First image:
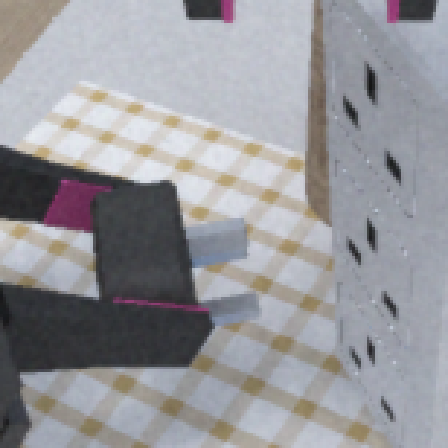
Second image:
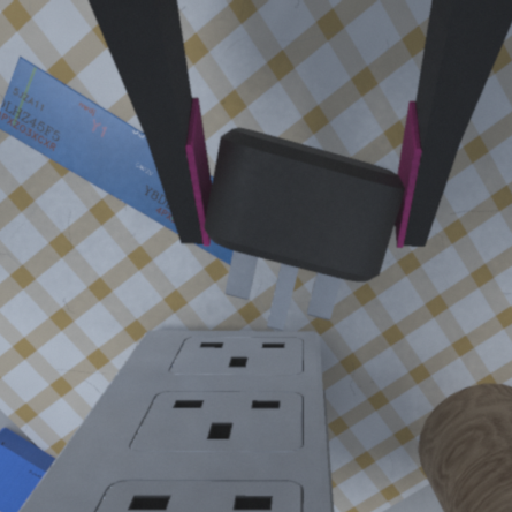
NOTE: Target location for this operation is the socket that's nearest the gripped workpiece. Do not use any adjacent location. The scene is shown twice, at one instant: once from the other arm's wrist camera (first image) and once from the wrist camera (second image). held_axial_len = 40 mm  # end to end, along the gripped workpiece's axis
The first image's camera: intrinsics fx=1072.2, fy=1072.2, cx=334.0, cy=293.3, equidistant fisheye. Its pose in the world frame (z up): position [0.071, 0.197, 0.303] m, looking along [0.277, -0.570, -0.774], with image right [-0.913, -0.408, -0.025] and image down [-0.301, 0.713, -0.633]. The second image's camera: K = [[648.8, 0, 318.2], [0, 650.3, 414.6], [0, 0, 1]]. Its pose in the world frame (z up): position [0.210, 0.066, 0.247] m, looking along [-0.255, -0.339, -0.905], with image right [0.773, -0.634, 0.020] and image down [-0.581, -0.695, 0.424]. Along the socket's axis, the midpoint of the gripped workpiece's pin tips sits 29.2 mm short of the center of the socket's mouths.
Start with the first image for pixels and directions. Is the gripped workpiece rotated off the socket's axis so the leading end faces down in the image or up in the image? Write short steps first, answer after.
Leading end at (249, 251)
30 mm back along its center line: (139, 271)
If it were straight, that would be at (145, 290)
The difference has a component of 20.7 px up in the image
At about 3.76 px/mm, that's 20.7 / 3.76 = 5.5 mm
Its rear end leans asin(5.5 / 30) = 11° that way, so its leading end points down in the image
Answer: Down
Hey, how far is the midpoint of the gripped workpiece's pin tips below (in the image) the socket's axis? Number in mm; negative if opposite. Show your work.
Leading end at (249, 251), socket at (371, 254)
Gap along the axis ≈ 29.2 mm
Pushed straight in, it lands at (347, 215)
Its miss has a component of 45.5 px up in the image
Scale that way ≈ 3.68 px/mm
Offset = 45.5 / 3.68 = 12.4 mm
Answer: -12.4
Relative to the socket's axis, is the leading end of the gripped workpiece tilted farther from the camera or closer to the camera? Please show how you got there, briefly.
If it were straight, the gripped workpiece would be seen about 79° from end-on
It's seen about 88° from end-on
Its rear end leans 88 - 79 = 9° farther from the camera, so its leading end points closer to the camera
Answer: Closer
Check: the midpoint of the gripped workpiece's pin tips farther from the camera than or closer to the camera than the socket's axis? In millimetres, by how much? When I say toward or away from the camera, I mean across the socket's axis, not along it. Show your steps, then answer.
The first image: leading end at (249, 251), socket at (371, 254)
The second image: leading end at (276, 316), socket at (223, 418)
Let g be the gap along the axis, d the offset away from the first image's camera, and s the offset downward in the first image
s ≈ -12.3 mm
In the first image it looks 30.3 mm out along the axis: 0.95 g + 0.3 d + 0.01 s = 30.3
In the second image it looks 14.5 mm across the axis (right is positive): 0.73 d - 0.68 s = 14.5
Solving: g = 29.4 mm, d = 8.4 mm
Answer: Farther, 8.4 mm
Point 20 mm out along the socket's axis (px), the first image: (303, 280)
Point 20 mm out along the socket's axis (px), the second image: (219, 348)
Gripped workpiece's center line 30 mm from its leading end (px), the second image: (305, 194)
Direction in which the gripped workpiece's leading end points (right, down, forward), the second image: [-0.25, 0.88, 0.40]
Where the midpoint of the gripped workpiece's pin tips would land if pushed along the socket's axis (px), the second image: (277, 421)
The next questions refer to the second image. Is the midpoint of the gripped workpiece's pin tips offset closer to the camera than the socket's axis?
Yes
